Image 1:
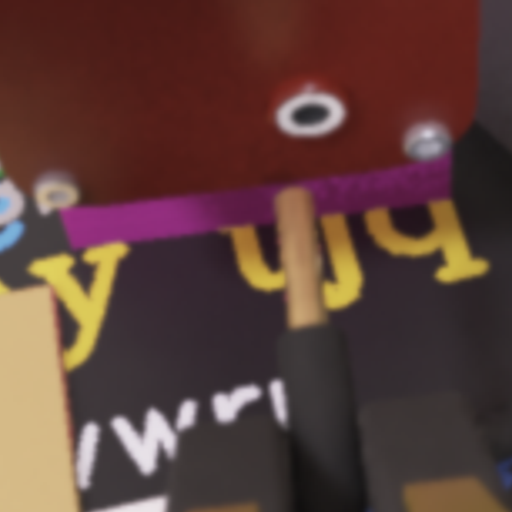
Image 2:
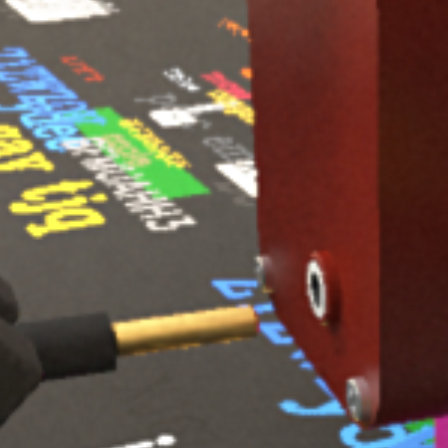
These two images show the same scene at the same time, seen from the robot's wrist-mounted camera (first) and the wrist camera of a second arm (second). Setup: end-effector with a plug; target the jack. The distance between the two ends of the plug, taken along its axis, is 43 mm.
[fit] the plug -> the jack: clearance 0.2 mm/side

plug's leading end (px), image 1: (293, 194)
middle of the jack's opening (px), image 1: (310, 114)
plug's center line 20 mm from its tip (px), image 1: (313, 358)
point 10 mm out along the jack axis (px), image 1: (320, 192)
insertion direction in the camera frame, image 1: [-0.09, -0.87, 0.48]
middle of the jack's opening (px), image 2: (316, 289)
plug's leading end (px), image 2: (256, 320)
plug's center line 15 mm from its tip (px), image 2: (135, 337)
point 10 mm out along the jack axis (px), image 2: (236, 300)
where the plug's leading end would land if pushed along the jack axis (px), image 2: (310, 313)
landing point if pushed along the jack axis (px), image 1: (286, 142)

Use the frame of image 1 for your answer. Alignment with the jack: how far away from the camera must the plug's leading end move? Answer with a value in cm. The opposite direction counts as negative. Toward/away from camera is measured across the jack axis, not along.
-0.4

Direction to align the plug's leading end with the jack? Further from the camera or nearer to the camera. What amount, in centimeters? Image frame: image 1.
0.4 cm nearer

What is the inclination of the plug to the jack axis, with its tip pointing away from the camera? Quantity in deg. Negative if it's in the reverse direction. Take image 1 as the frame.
0

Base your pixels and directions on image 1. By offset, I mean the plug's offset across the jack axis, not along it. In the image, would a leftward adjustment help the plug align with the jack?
No

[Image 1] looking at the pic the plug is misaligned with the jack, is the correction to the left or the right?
to the right
